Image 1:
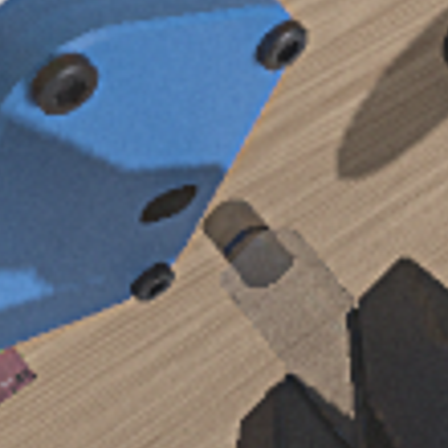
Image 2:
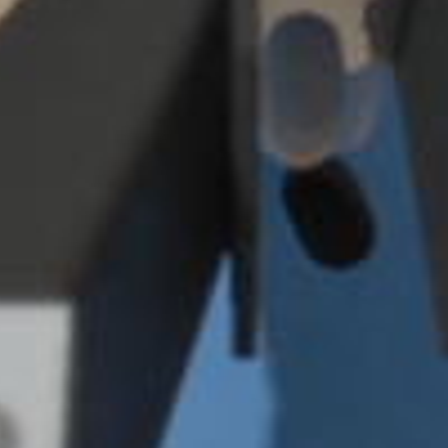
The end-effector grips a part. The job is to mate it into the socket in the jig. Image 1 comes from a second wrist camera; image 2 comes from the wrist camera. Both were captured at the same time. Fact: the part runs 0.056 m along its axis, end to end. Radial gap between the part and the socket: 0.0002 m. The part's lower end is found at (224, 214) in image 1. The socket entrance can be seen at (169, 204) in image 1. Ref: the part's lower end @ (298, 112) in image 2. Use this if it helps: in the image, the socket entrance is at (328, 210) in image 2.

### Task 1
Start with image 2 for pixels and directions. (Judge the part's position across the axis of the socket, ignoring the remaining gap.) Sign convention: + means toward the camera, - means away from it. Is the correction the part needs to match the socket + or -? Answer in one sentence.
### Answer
The correction is +.
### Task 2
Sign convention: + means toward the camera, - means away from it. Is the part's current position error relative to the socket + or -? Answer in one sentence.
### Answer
The error is -.
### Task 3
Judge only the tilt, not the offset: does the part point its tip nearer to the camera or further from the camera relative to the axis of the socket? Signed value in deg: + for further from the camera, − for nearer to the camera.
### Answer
-1
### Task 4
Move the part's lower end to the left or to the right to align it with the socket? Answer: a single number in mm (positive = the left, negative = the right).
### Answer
-4.0
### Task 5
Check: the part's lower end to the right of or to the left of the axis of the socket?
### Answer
left
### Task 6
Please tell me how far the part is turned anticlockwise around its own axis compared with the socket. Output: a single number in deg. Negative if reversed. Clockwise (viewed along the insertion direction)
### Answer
-23
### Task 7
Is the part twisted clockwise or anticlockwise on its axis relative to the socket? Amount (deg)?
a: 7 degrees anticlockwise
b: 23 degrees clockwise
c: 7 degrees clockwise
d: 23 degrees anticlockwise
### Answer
b
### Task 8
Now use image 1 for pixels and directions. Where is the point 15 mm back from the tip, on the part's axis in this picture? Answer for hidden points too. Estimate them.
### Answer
(291, 296)
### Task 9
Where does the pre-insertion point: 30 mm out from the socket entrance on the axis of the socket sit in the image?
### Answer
(307, 379)
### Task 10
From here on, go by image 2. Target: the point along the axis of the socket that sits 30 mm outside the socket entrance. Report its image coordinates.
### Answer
(355, 97)
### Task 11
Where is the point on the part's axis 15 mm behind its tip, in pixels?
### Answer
(308, 49)
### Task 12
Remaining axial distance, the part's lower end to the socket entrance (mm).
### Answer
4.0 mm
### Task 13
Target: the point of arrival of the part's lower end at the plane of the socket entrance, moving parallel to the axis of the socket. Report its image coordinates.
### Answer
(295, 126)
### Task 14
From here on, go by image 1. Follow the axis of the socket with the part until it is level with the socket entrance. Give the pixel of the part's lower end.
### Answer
(207, 194)
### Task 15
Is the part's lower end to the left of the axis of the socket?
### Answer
no
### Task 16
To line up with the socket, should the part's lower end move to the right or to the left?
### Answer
left
